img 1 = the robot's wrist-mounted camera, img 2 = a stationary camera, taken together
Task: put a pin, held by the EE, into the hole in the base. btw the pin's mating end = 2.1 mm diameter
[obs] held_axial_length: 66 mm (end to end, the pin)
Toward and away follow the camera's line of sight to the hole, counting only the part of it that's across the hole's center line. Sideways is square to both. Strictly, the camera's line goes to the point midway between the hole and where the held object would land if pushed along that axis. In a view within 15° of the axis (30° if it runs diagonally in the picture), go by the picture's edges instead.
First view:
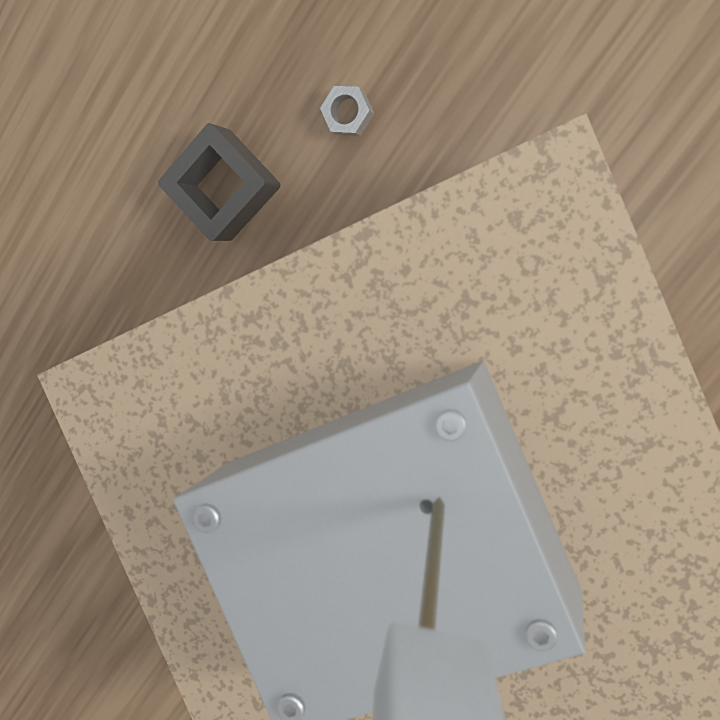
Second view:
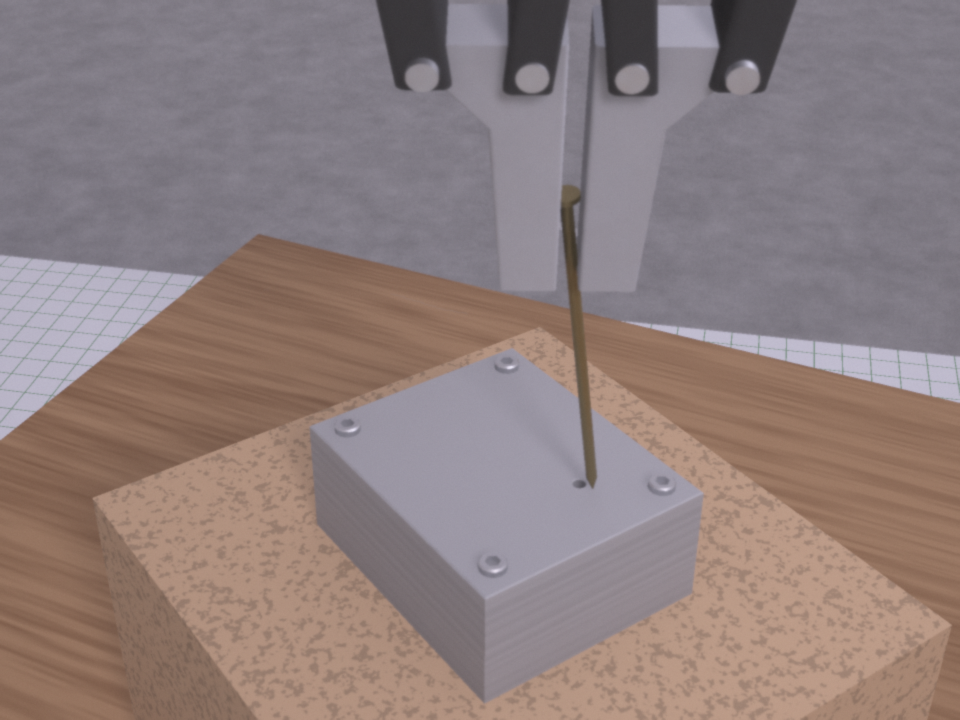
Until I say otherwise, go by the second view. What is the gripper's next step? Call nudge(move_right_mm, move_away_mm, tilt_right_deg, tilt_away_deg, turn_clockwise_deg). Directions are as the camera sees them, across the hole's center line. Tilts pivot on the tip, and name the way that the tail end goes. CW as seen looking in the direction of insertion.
nudge(-2.5, 1.6, 6, 8, 0)
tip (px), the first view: (439,497)
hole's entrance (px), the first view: (426,507)
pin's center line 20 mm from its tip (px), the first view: (433,559)
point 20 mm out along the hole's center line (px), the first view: (403,551)
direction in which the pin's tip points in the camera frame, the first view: [0.14, -0.29, 0.95]
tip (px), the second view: (592,488)
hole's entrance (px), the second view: (579,483)
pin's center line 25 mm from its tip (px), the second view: (583,389)
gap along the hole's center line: 0.02 cm
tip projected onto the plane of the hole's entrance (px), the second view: (592,489)
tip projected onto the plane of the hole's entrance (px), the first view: (439,497)
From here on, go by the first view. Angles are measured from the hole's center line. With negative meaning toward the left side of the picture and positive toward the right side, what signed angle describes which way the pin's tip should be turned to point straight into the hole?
+9°
